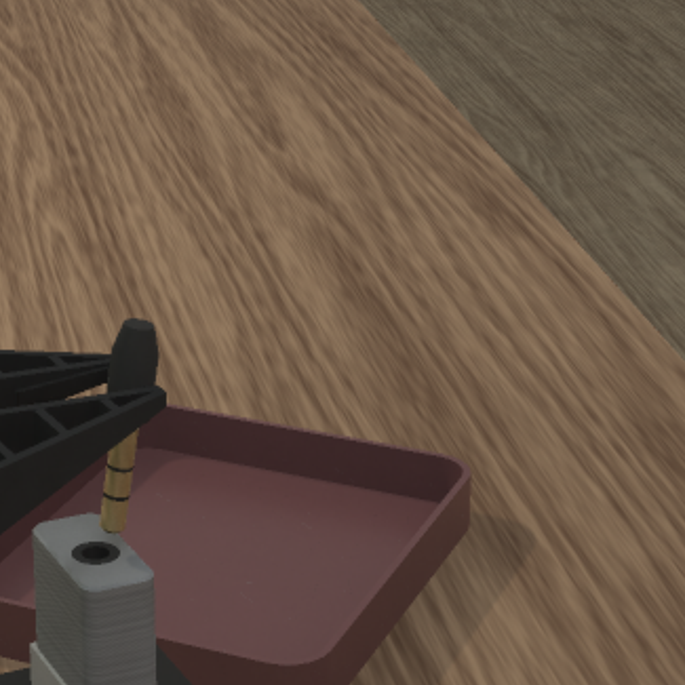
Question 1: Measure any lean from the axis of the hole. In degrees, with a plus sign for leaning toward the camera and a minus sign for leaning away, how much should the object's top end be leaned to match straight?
+2°
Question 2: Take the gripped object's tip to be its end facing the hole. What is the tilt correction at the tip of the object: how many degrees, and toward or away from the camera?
2° away from the camera
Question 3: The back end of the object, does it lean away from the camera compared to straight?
Yes
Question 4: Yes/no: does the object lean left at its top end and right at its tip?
no
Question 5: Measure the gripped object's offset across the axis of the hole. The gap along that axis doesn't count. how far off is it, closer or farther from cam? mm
farther, 2 mm
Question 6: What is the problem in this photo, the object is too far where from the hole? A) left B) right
B
